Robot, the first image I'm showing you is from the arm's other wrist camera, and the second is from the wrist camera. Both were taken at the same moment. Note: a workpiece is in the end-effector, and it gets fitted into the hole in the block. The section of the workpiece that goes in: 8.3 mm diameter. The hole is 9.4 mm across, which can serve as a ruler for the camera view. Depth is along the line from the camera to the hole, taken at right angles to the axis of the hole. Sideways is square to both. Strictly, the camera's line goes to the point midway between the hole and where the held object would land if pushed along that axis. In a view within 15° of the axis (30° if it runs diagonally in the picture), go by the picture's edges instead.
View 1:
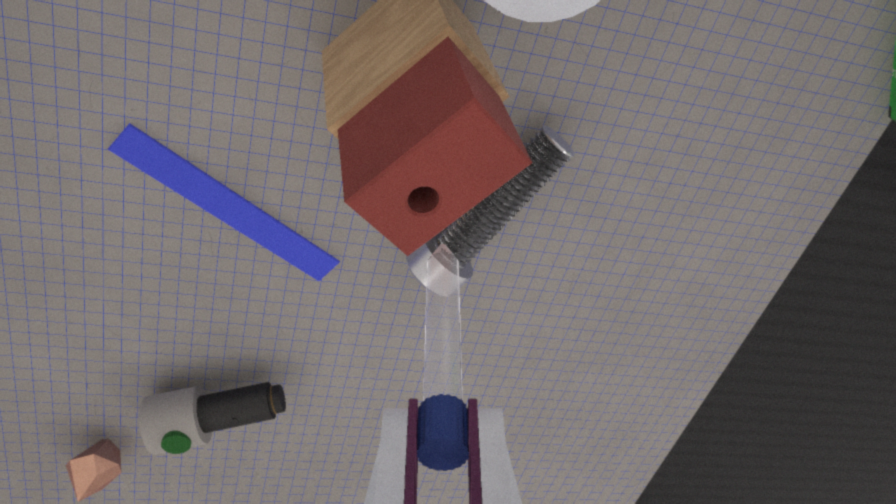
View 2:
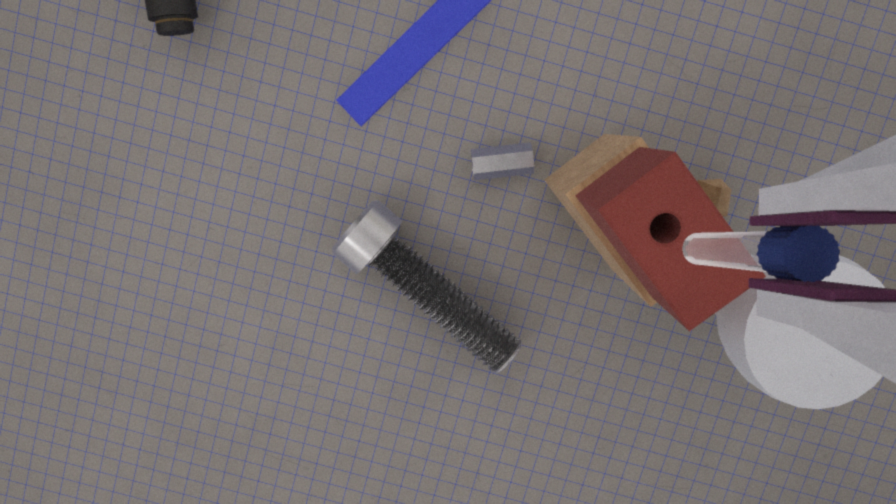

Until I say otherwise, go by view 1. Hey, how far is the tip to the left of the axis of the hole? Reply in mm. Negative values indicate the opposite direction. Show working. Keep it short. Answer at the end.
Tip at (442, 247), hole at (423, 201)
Gap along the axis ≈ 22.7 mm
Pushed straight in, it lands at (430, 200)
Its miss has a component of 7.0 px to the right
Scale that way ≈ 3.41 px/mm
Offset = 7.0 / 3.41 = 2.1 mm
=> -2.1
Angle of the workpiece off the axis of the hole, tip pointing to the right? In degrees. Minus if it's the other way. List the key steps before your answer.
Tip at (442, 247)
50 mm back along its center line: (442, 387)
If it were straight, that would be at (479, 386)
The difference has a component of 35.2 px to the left
At about 4.63 px/mm, that's 35.2 / 4.63 = 7.6 mm
Its rear end leans asin(7.6 / 50) = 9° that way, so its tip points to the right
=> 9
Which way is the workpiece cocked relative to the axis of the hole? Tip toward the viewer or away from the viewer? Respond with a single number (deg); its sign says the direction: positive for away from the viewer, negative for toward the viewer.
2
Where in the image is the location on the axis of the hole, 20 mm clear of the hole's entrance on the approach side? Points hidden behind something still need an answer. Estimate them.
(433, 242)
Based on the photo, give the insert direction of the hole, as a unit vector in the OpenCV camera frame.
[-0.16, -0.60, 0.78]
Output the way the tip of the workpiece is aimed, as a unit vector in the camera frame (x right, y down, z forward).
[0.00, -0.60, 0.80]
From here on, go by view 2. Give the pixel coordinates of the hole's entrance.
(666, 228)
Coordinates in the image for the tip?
(689, 248)
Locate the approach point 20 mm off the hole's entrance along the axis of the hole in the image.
(686, 239)
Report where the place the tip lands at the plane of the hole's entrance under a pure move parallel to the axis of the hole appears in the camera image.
(665, 235)
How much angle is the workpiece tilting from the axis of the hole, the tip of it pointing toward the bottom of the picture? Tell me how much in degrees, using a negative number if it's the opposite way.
8
